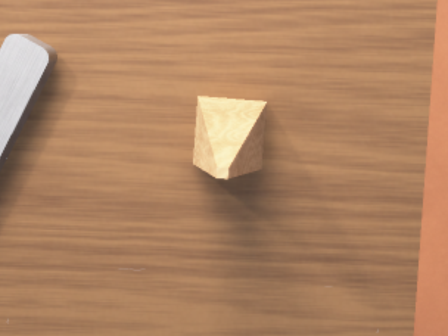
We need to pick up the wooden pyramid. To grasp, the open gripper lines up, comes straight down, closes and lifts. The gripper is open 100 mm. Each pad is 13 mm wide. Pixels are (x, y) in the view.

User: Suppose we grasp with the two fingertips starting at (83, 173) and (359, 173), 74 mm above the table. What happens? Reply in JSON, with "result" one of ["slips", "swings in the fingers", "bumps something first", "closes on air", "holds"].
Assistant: {"result": "holds"}
